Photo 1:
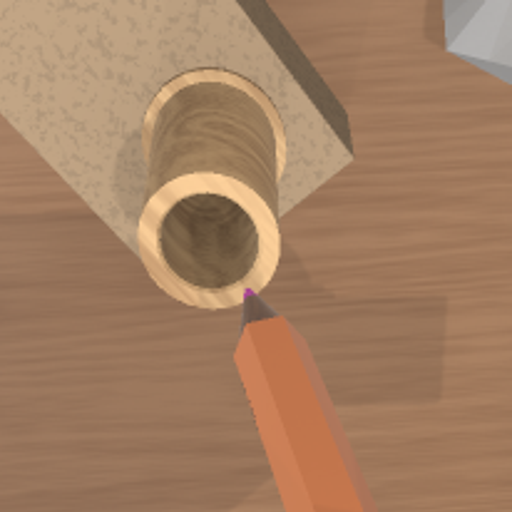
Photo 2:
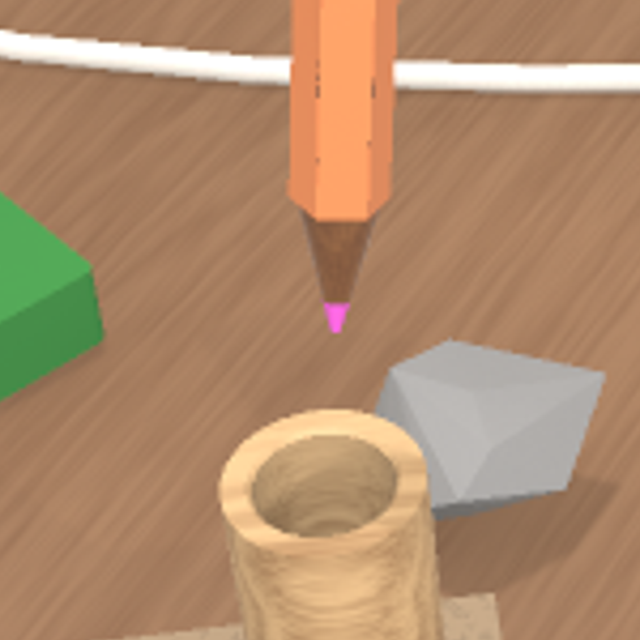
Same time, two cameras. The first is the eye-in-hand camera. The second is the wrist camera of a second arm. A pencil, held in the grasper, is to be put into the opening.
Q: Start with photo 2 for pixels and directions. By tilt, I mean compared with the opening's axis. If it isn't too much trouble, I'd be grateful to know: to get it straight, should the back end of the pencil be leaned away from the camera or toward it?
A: Toward
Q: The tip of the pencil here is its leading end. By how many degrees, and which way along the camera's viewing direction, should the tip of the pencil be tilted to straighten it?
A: 8° away from the camera
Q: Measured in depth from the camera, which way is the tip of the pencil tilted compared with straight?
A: Toward the camera
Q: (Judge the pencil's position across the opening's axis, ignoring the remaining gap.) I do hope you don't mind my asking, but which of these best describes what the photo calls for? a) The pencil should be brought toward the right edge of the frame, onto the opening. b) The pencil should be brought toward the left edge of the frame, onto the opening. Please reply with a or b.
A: b
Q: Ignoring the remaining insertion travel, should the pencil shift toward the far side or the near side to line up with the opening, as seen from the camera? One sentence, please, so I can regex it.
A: It should shift toward the near side.
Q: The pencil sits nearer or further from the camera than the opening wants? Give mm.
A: Further, 5 mm.
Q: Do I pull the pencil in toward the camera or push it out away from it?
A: Pull it in toward the camera, 5 mm.
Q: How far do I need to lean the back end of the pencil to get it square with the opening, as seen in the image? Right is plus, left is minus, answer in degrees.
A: -8°
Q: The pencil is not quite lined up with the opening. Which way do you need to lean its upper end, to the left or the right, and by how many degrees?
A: To the left, 8°
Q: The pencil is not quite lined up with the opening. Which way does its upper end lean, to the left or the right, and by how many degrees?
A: To the right, 8°
